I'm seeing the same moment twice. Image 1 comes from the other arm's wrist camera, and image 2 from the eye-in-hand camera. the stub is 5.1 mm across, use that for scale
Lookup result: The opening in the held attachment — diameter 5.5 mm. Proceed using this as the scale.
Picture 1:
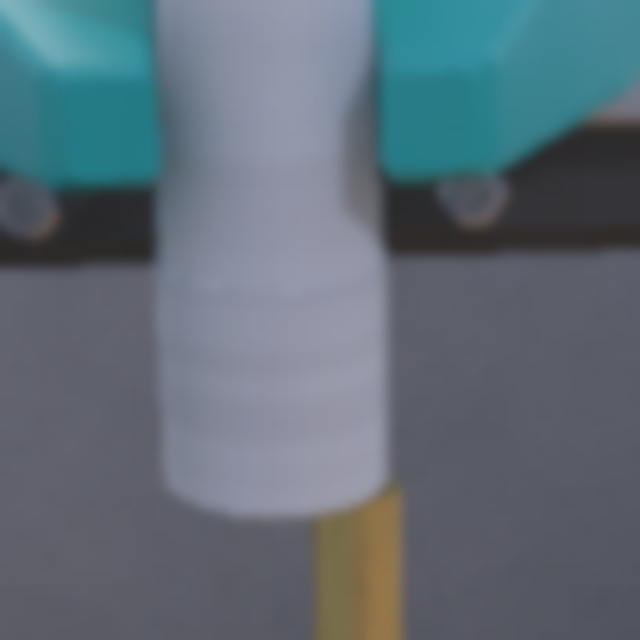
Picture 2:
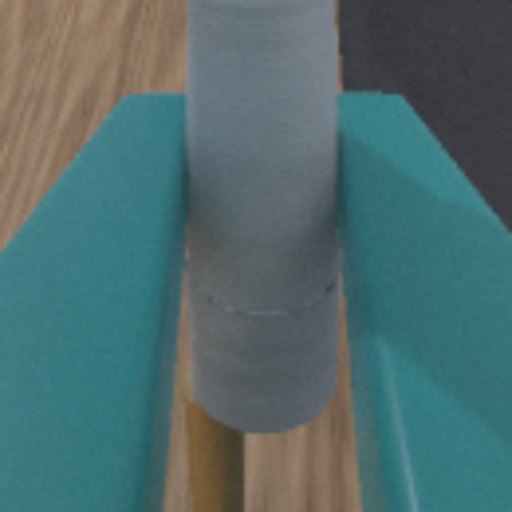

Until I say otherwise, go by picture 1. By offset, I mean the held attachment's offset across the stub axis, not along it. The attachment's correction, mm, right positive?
4 mm
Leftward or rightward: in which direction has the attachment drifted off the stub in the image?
Leftward
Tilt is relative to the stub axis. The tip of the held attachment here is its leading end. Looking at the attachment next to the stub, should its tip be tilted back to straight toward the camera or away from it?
Its tip should be tilted back toward the camera.
